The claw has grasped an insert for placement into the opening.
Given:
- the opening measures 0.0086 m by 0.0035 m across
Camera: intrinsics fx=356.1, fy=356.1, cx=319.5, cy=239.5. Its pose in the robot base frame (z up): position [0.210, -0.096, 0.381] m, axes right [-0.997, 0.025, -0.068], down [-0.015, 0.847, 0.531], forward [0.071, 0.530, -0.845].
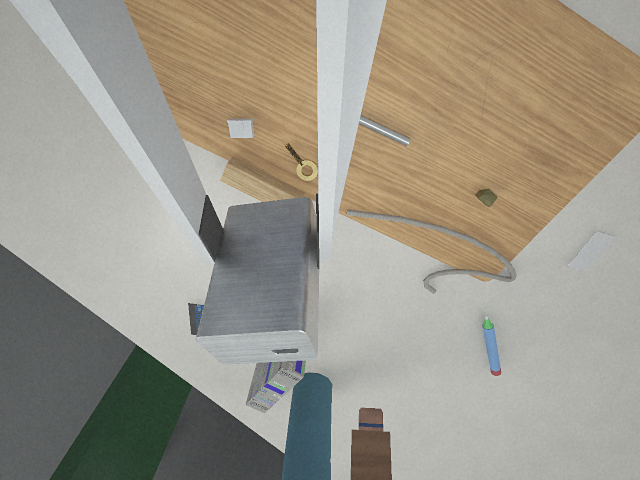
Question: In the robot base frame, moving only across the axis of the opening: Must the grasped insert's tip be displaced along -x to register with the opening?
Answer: No
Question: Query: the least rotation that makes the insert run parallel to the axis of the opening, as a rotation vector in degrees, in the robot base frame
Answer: [2, -3, 1]
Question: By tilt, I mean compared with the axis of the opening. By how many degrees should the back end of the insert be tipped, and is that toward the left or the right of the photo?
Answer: 4°, toward the right.
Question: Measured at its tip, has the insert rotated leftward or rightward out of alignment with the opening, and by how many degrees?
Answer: Rightward, 4°
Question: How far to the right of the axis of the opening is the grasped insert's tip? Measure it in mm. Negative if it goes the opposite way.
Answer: 27
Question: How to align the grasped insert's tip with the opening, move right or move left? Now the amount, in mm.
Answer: Left, 27 mm
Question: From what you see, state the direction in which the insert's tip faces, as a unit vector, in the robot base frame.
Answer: [-0.02, -0.35, -0.94]
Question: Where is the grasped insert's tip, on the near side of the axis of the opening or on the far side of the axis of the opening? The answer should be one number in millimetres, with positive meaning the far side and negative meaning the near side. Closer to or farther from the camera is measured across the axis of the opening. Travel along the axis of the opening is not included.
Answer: 24
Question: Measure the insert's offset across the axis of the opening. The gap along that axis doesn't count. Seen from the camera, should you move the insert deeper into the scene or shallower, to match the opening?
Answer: Shallower
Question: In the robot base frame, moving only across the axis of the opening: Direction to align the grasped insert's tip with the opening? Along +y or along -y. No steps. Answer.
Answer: -y
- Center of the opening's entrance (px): (285, 351)
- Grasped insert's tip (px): (370, 408)
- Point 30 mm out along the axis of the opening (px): (276, 466)
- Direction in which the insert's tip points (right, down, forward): [0.08, -0.79, 0.60]
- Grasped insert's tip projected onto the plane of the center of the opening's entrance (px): (368, 378)
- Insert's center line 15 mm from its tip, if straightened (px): (374, 460)
